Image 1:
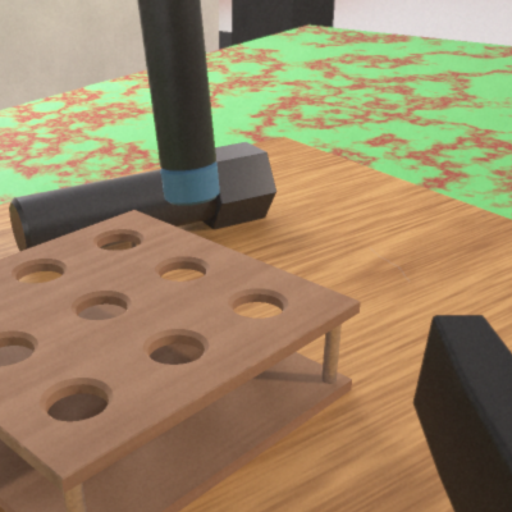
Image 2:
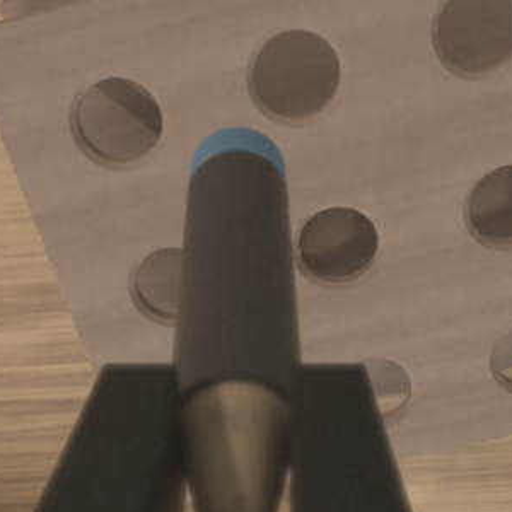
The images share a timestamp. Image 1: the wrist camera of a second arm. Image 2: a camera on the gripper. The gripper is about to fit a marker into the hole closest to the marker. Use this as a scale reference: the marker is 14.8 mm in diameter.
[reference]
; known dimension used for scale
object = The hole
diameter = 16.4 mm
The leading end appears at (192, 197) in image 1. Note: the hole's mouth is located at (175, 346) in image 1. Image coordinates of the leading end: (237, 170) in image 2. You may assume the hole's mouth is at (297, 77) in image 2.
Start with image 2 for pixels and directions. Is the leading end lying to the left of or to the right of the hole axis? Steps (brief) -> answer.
Leading end at (237, 170), hole at (297, 77)
Gap along the axis ≈ 41.3 mm
Pushed straight in, it lands at (247, 100)
Its miss has a component of 50.1 px to the left
Scale that way ≈ 5.34 px/mm
Offset = 50.1 / 5.34 = 9.4 mm
Final answer: left
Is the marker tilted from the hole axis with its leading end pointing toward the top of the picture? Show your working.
Leading end at (237, 170)
50 mm back along its center line: (237, 348)
If it were straight, that would be at (219, 308)
The difference has a component of 41.3 px toward the bottom of the picture
At about 7.76 px/mm, that's 41.3 / 7.76 = 5.3 mm
Its tail end leans asin(5.3 / 50) = 6° that way, so its leading end points toward the top of the picture
Final answer: yes
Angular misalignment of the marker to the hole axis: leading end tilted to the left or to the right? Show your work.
Leading end at (237, 170)
50 mm back along its center line: (237, 348)
If it were straight, that would be at (219, 308)
The difference has a component of 16.2 px to the right
At about 8.63 px/mm, that's 16.2 / 8.63 = 1.9 mm
Its tail end leans asin(1.9 / 50) = 2° that way, so its leading end points to the left
Final answer: left
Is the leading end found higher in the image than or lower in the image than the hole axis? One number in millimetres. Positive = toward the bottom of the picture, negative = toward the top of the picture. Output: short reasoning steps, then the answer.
Leading end at (237, 170), hole at (297, 77)
Gap along the axis ≈ 41.3 mm
Pushed straight in, it lands at (247, 100)
Its miss has a component of 23.8 px toward the bottom of the picture
Scale that way ≈ 5.41 px/mm
Offset = 23.8 / 5.41 = 4.4 mm
Final answer: +4.4
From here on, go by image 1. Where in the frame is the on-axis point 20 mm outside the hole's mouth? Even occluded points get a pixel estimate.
(172, 284)
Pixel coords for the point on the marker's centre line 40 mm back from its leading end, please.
(173, 36)
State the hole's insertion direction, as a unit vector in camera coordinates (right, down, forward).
[0.02, 0.84, 0.54]
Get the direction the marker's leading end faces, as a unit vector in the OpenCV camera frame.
[0.11, 0.87, 0.47]
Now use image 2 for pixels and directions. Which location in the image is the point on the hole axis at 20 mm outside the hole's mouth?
(297, 105)
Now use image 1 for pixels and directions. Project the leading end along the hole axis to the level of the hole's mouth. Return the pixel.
(196, 330)
